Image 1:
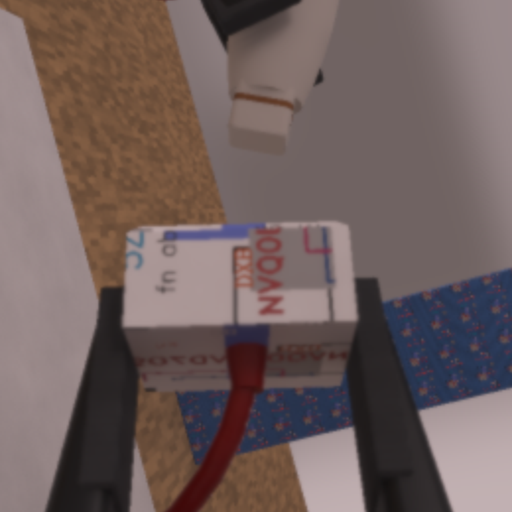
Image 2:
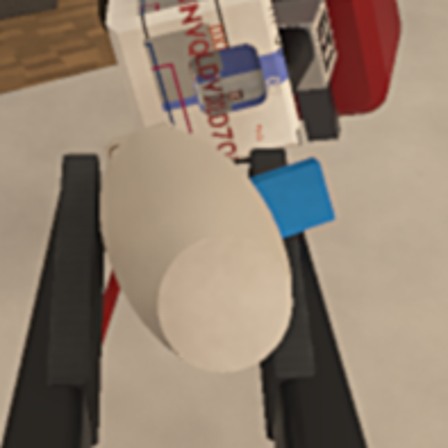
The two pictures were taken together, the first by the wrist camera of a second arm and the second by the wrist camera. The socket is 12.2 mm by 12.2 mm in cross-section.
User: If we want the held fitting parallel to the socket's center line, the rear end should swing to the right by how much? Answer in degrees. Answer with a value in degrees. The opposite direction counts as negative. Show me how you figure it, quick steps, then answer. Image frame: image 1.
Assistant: Tip at [256, 141]
20 mm back along its center line: [276, 44]
If it were straight, that would be at [253, 55]
The difference has a component of 23.0 px to the right
At about 5.23 px/mm, that's 23.0 / 5.23 = 4.4 mm
Its rear end leans asin(4.4 / 20) = 13° that way, so its tip points to the left
=> -13
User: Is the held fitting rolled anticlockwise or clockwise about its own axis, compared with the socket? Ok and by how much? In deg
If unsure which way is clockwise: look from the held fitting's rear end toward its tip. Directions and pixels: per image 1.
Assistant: anticlockwise, 1°
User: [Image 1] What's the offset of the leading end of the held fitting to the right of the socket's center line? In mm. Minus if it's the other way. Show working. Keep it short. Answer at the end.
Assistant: Tip at [256, 141], socket at [243, 250]
Gap along the axis ≈ 28.7 mm
Pushed straight in, it lands at [262, 286]
Its miss has a component of 17.2 px to the right
Scale that way ≈ 6.27 px/mm
Offset = 17.2 / 6.27 = 2.7 mm
=> 2.7
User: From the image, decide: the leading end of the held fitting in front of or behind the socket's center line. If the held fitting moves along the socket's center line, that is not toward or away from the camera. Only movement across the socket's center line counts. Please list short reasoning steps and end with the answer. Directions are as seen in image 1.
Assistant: Image 1: tip at [256, 141], socket at [243, 250]
Image 2: tip at [148, 163], socket at [228, 80]
Let g be the gap along the axis, d the offset away from image 1's camera, and s the offset to the right in image 1
s ≈ 2.7 mm
In image 1 it looks 19.7 mm out along the axis: 0.9 g - 0.44 d = 19.7
In image 2 it looks -13.6 mm across the axis (right is positive): -1.0 d - 0.08 s = -13.6
Solving: g = 28.4 mm, d = 13.4 mm
=> behind
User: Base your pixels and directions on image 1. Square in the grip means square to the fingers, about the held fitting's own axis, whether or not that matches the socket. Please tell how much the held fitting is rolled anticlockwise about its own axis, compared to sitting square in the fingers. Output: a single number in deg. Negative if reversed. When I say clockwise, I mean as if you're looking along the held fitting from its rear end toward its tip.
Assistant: 15
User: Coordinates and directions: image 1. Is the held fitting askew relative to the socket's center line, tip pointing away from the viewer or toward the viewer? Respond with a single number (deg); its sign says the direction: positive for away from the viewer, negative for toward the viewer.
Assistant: 12
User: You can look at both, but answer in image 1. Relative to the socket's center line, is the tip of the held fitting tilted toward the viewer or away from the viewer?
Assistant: away
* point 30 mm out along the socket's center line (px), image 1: [239, 92]
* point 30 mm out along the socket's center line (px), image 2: [241, 163]
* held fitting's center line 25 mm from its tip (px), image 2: [173, 209]
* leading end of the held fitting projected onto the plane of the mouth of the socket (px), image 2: [149, 83]
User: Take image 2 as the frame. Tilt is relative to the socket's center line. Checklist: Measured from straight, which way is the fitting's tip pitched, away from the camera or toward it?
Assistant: The tip is pitched 15° away from the camera.
